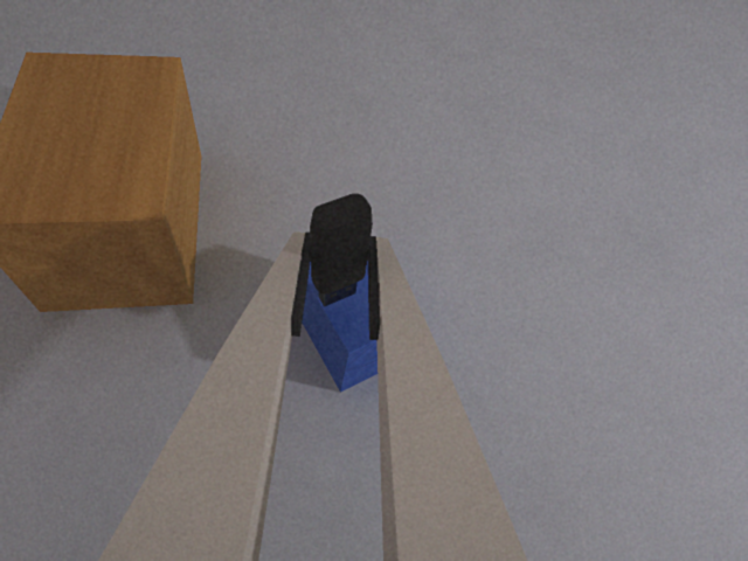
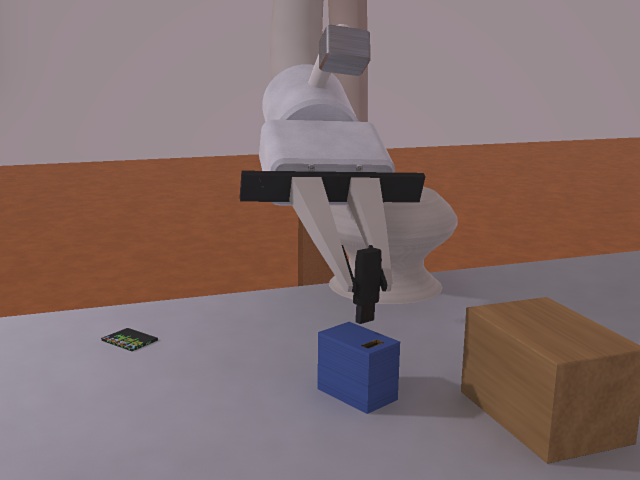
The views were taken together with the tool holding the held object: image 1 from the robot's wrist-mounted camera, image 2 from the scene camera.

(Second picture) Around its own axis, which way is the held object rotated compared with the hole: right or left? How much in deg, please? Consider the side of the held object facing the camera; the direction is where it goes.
Left, 1 degree
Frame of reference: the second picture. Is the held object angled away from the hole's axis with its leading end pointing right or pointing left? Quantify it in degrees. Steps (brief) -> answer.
Leading end at [364, 321]
30 mm back along its center line: [367, 273]
If it were straight, that would be at [366, 274]
The difference has a component of 1.6 px right
At about 1.69 px/mm, that's 1.6 / 1.69 = 0.9 mm
Its rear end leans asin(0.9 / 30) = 2° that way, so its leading end points left
Answer: Left, 2 degrees
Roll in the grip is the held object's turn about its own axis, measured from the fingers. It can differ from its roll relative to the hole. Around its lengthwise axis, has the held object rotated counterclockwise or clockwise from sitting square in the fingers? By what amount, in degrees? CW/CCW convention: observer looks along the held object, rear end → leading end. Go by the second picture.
Counterclockwise, 30 degrees
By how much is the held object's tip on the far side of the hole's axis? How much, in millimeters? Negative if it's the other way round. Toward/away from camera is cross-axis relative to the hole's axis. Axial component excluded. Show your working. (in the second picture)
The second picture: leading end at [364, 321], hole at [372, 344]
The first picture: leading end at [337, 295], hole at [340, 258]
Let g be the gap along the axis, d the offset away from the second picture's camera, and s the offset to the right in the second picture
s ≈ -4.9 mm
In the second picture it looks 13.4 mm out along the axis: 0.92 g + 0.39 d = 13.4
In the first picture it looks -12.2 mm out along the axis: 0.58 g - 0.8 d + 0.18 s = -12.2
Solving: g = 6.6 mm, d = 18.9 mm
Answer: 18.9
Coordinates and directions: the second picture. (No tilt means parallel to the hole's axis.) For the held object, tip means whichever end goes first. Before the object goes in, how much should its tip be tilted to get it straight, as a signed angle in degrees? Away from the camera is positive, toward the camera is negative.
+2°
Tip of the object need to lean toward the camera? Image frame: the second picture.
No
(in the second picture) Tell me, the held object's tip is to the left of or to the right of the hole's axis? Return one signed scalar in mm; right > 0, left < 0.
-4.9
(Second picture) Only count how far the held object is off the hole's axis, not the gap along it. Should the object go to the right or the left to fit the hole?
It should go to the right.
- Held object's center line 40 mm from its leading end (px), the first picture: [341, 221]
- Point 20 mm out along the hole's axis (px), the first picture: [344, 224]
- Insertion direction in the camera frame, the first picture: [-0.13, 0.54, 0.83]
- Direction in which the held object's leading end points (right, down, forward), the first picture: [-0.09, 0.52, 0.85]
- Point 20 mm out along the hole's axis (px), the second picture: [373, 311]
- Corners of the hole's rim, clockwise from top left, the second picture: [361, 345], [376, 340], [383, 342], [368, 348]
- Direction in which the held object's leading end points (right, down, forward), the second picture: [-0.04, 0.97, 0.24]
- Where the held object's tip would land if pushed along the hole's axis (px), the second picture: [364, 331]
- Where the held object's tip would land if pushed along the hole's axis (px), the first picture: [336, 304]
